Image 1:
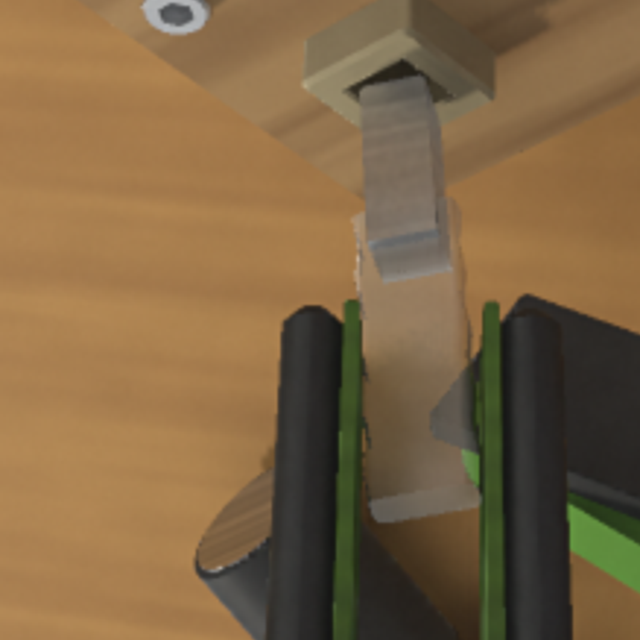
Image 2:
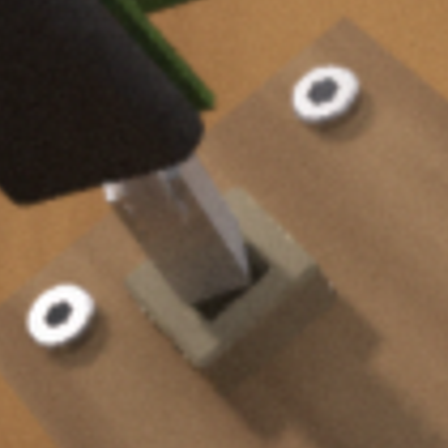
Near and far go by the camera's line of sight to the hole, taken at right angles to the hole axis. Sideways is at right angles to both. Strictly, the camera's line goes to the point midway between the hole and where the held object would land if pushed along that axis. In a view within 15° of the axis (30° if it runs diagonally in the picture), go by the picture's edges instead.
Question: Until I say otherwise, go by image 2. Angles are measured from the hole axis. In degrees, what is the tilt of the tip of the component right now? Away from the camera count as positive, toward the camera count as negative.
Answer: +5°
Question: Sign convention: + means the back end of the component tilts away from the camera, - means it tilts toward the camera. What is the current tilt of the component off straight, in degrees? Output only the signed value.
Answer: -5
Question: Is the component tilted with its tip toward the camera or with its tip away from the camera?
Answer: It's tilted 5° with its tip away from the camera.
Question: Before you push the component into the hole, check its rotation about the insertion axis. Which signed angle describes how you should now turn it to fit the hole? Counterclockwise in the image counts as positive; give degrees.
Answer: +26°
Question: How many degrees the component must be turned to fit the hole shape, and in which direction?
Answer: 26° counterclockwise
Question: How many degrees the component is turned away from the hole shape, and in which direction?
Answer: 26° clockwise
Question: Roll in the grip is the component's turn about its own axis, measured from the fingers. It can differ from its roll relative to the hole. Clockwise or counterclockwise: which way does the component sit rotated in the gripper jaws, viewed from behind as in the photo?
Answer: Counterclockwise
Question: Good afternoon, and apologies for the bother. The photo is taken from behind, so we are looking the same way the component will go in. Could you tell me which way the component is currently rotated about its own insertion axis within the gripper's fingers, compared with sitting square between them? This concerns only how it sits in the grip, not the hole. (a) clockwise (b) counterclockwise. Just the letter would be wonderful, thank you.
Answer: b
